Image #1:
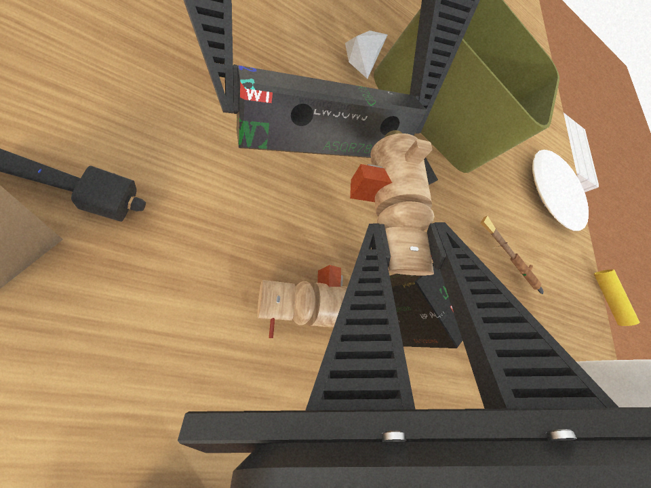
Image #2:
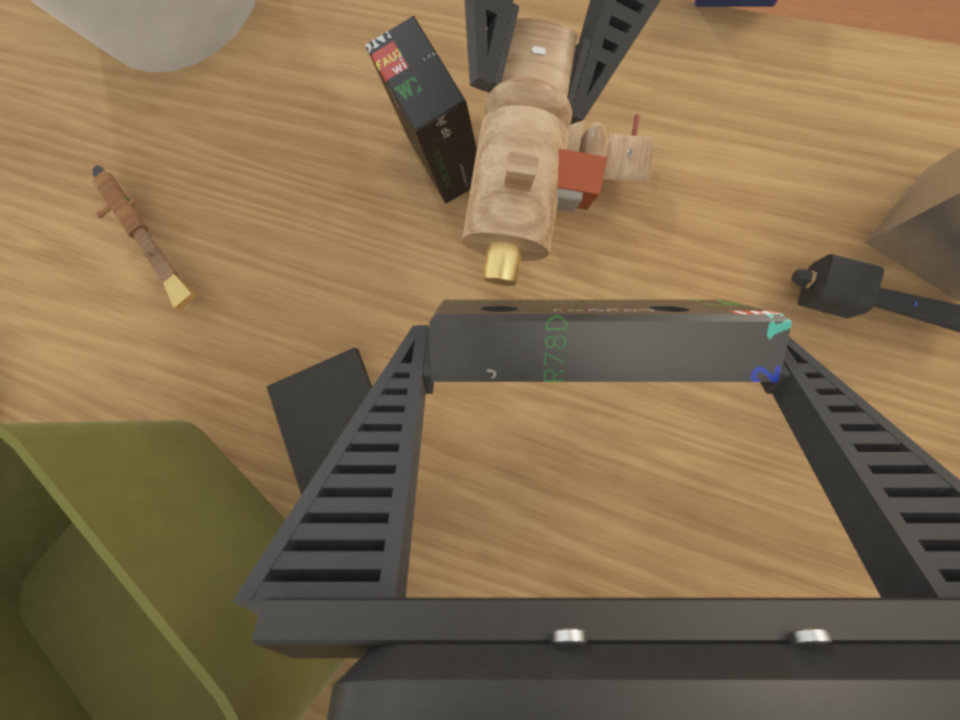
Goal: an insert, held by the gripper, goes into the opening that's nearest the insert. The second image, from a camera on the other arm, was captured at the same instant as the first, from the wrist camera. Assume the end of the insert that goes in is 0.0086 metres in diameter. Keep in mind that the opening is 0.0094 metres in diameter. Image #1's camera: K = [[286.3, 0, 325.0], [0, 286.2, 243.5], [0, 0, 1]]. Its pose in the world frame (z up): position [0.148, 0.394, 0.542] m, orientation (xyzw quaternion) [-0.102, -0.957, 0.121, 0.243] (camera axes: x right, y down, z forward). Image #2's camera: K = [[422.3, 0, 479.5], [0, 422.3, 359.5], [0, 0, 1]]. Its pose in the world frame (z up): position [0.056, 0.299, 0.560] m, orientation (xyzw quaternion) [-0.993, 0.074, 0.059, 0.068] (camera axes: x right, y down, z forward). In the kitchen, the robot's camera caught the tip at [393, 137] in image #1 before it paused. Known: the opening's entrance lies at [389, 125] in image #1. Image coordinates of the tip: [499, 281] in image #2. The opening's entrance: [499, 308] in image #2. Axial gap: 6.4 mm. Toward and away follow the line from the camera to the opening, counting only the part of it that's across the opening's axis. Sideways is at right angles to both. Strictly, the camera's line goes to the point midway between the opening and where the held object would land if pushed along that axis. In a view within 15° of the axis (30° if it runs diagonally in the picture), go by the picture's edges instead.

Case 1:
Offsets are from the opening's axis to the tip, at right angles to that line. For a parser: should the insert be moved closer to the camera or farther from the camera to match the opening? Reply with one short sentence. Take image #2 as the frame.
It should be moved closer to the camera.

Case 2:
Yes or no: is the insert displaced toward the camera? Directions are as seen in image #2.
No

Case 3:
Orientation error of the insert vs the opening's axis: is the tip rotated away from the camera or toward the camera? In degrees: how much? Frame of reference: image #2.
17 degrees toward

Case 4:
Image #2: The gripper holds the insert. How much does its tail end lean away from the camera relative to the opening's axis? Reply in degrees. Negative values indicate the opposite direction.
17

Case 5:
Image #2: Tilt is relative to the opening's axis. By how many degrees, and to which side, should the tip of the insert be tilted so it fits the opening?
9° to the right

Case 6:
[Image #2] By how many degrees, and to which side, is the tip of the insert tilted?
9° to the left
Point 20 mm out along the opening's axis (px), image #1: [408, 151]
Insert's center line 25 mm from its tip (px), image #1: [399, 183]
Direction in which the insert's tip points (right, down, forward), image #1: [-0.01, -0.92, 0.40]
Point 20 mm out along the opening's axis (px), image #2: [500, 223]
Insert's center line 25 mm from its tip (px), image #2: [516, 181]
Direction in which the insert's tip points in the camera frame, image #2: [-0.16, 0.99, -0.02]
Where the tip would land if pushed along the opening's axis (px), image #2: [499, 307]
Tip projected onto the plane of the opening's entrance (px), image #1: [388, 129]
